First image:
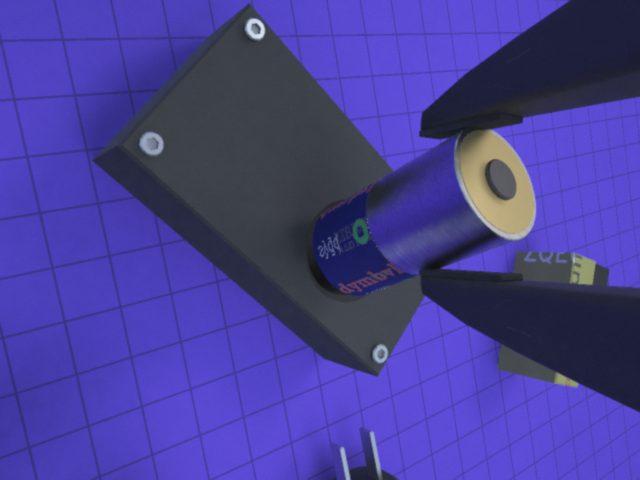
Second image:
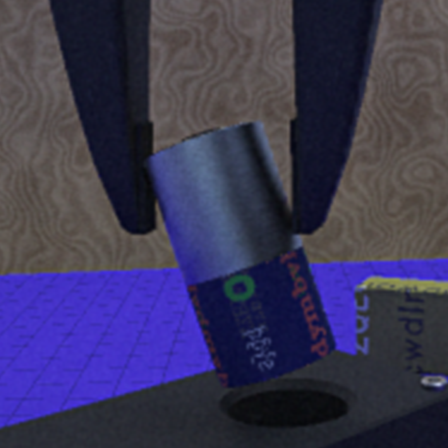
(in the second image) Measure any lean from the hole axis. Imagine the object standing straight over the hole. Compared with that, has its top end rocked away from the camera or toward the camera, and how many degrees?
Away from the camera, 8 degrees.
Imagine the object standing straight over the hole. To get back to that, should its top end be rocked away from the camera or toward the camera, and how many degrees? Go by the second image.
Toward the camera, 8 degrees.
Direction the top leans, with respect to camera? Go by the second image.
Away from the camera.
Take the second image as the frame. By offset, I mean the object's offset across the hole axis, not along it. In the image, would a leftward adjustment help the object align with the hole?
No
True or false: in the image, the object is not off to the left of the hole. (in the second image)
False
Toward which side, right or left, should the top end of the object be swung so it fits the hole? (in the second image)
right
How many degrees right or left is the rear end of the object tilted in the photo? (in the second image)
17° left.
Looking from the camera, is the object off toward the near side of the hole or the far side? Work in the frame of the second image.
Near side
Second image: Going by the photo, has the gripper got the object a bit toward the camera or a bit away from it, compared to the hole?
A bit toward the camera, 6.6 mm.
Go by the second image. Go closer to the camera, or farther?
Farther.
